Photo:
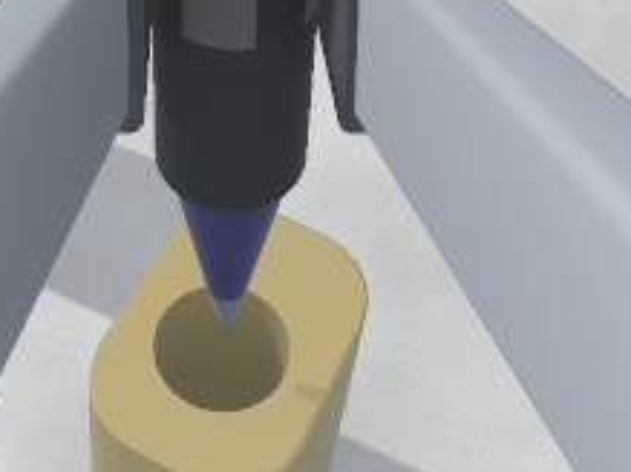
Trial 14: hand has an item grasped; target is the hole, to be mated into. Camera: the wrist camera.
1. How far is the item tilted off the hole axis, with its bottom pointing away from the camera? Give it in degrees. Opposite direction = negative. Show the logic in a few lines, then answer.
If it were straight, the item would be seen about 30° from end-on
It's seen about 35° from end-on
Its top leans 35 - 30 = 5° away from the camera, so its bottom points toward the camera
So: -5
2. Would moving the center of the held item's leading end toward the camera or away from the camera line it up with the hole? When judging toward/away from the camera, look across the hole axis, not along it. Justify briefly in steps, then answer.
Bottom at [226, 323], hole at [221, 346]
Gap along the axis ≈ 8.0 mm
Pushed straight in, it lands at [222, 352]
Its miss has a component of 5.8 px toward the camera
Scale that way ≈ 6.51 px/mm
Offset = 5.8 / 6.51 = 0.9 mm
So: away
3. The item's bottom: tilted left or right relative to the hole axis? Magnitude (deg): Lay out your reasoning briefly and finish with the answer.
Bottom at [226, 323]
50 mm back along its center line: [233, 63]
If it were straight, that would be at [249, 94]
The difference has a component of 20.0 px left
At about 8.74 px/mm, that's 20.0 / 8.74 = 2.3 mm
Its top leans asin(2.3 / 50) = 3° that way, so its bottom points right
So: right, 3°
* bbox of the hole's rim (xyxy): [153, 285, 290, 411]
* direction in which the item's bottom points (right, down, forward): [-0.01, 0.80, 0.61]
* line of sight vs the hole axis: 29°
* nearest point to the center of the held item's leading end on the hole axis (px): [224, 317]
